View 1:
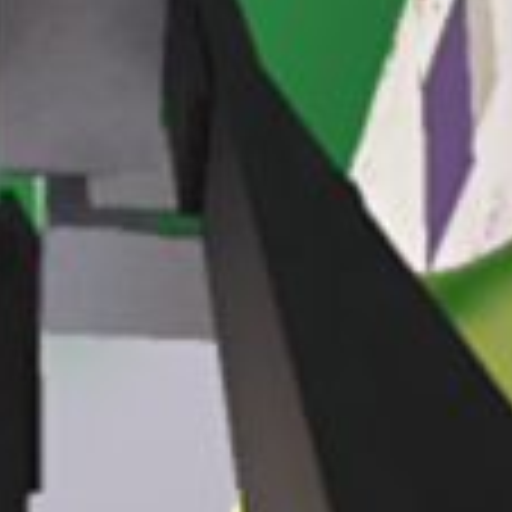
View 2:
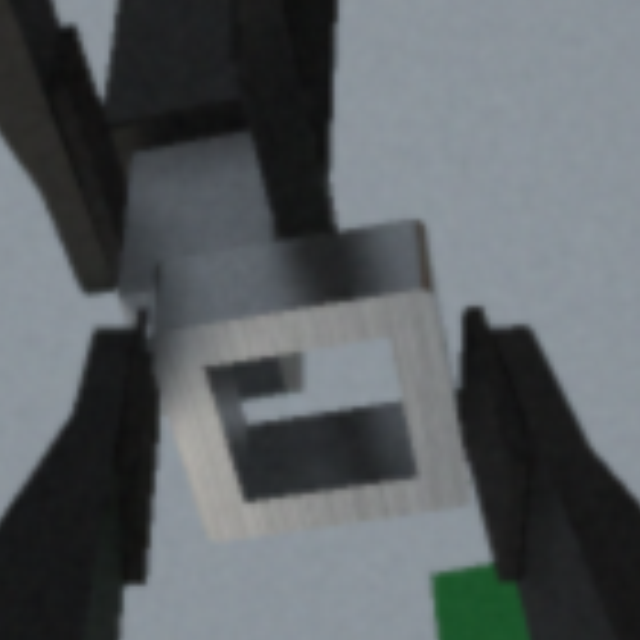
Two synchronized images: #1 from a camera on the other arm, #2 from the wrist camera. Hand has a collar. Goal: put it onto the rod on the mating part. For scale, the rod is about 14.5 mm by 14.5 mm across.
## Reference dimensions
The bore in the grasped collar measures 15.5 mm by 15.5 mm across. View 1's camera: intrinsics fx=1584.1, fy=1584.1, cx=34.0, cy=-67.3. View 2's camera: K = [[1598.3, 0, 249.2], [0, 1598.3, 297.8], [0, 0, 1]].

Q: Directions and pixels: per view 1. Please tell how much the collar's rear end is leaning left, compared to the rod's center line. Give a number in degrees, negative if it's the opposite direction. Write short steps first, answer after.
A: Leading end at (169, 166)
10 mm back along its center line: (160, 258)
If it were straight, that would be at (163, 257)
The difference has a component of 2.8 px left
At about 10.5 px/mm, that's 2.8 / 10.5 = 0.3 mm
Its rear end leans asin(0.3 / 10) = 2° that way, so its leading end points right
Final answer: 2

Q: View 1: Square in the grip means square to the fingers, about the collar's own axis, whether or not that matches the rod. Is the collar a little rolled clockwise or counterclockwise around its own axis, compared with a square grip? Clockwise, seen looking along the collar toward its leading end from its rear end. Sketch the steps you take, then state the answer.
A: Across its leading end, its midline runs from (42, 160) to (296, 171)
Square in the fingers, that would run from (45, 174) to (289, 158)
So it's rolled about 12° counterclockwise
Final answer: counterclockwise

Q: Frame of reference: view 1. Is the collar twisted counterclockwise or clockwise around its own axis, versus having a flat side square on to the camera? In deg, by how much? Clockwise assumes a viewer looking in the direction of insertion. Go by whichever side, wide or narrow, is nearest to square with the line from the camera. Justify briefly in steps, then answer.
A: Across its leading end, its midline runs from (42, 160) to (296, 171)
Square to the camera, that would run from (43, 152) to (298, 180)
So it's rolled about 7° clockwise
Final answer: clockwise, 7 degrees
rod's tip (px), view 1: (70, 145)
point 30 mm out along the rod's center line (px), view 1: (60, 409)
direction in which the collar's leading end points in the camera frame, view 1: [0.05, -0.93, -0.36]
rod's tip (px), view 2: (213, 355)
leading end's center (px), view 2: (312, 346)
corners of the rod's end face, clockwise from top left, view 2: (136, 316), (261, 294), (286, 391), (167, 412)
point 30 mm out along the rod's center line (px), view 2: (208, 595)
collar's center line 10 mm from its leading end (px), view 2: (313, 417)
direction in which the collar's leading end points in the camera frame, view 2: [0.02, -0.58, 0.81]
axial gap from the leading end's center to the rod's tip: 1.7 mm
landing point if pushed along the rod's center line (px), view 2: (311, 334)
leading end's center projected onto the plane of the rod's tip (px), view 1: (170, 149)

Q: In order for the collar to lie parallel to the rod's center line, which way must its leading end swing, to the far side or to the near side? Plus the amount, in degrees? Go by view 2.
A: 0 degrees

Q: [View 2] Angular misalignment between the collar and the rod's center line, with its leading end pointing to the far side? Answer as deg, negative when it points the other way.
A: 0
